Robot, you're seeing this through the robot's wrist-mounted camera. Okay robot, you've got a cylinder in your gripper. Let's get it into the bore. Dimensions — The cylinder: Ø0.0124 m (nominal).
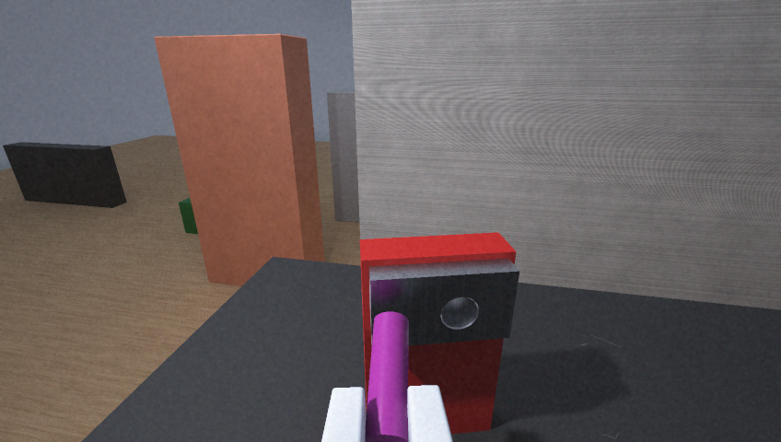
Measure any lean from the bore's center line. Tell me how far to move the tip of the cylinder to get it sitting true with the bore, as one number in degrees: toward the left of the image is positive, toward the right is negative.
14°

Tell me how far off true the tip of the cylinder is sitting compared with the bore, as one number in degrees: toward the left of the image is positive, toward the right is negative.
-14°

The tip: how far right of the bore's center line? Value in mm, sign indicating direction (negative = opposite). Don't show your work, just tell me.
-25.8

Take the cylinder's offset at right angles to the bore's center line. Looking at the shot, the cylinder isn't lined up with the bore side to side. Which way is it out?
Left

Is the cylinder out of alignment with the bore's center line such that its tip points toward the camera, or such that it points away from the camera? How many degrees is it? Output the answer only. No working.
18° toward

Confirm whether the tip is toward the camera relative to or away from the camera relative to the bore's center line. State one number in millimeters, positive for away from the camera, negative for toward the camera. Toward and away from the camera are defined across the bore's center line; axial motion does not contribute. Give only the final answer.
-15.7
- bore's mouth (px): (460, 313)
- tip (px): (391, 321)
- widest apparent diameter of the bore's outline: 37 px
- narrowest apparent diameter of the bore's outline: 29 px
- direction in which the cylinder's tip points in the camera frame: [0.04, -0.68, 0.73]
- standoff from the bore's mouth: 11.0 mm
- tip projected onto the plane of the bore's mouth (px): (387, 302)
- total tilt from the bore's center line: 22°
